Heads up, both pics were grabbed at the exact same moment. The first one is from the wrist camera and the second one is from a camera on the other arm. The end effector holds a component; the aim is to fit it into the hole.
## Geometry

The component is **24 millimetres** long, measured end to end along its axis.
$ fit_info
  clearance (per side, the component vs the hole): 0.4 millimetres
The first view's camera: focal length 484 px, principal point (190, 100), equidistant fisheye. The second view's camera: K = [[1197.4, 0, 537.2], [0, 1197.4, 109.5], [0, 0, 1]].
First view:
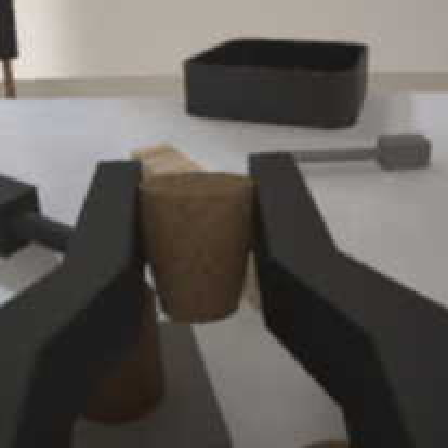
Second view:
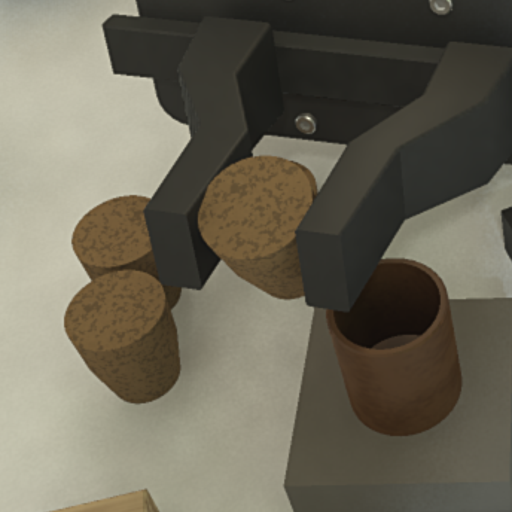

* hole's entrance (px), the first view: (98, 299)
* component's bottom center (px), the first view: (199, 305)
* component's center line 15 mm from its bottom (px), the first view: (197, 229)
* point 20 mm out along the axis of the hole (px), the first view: (84, 212)
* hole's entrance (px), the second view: (387, 304)
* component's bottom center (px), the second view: (293, 264)
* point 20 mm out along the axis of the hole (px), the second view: (371, 235)
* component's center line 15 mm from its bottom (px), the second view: (269, 228)
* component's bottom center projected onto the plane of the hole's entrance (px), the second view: (295, 270)
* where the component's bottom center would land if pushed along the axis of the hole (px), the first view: (200, 313)
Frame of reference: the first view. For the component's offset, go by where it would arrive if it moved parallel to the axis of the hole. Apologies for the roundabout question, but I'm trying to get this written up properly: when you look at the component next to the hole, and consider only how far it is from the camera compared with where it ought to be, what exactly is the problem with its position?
It's too close to the camera
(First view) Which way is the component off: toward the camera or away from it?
Toward the camera, 8 mm.
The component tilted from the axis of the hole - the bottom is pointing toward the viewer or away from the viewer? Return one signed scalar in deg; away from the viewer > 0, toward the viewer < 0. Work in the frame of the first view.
-13.6
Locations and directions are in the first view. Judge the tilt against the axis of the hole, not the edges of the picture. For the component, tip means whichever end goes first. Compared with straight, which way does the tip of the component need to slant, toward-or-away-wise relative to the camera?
Away from the camera
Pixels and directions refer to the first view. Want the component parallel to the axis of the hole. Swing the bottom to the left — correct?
no
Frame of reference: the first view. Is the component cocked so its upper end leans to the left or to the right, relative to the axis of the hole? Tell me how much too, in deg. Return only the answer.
2.8° right
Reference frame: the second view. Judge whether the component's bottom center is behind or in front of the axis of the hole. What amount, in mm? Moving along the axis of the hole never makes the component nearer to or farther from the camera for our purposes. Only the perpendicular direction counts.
14 mm behind
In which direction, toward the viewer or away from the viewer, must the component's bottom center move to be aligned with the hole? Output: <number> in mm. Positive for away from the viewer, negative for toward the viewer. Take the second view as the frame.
-14
